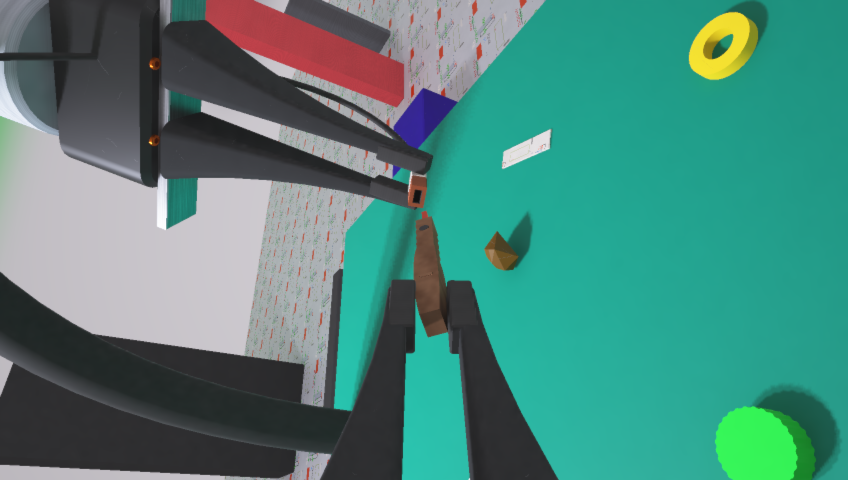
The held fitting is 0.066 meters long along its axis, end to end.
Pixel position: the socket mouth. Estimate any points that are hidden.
(417, 196)
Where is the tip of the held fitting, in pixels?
(425, 216)
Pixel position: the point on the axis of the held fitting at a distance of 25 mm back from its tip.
(428, 248)
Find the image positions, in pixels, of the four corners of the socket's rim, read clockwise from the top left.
(415, 190), (421, 191), (419, 203), (413, 202)
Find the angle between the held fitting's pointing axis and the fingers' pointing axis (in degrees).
1
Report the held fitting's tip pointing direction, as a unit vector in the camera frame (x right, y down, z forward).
[-0.02, -0.45, 0.89]
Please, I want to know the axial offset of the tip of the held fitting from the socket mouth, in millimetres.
11.3
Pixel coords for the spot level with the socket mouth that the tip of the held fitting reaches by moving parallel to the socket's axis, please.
(425, 204)
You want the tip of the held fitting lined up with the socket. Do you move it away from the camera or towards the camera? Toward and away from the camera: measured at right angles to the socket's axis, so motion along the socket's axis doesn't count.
Towards
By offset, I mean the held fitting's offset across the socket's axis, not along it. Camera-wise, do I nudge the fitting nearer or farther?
nearer
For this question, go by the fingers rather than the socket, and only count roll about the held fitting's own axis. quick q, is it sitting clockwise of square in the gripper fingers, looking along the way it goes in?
no
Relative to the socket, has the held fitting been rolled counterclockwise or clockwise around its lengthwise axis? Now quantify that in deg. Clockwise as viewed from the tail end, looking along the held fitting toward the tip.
28° counterclockwise
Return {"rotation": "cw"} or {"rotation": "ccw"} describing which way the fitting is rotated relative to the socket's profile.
{"rotation": "ccw"}
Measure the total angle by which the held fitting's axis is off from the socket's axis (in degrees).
1
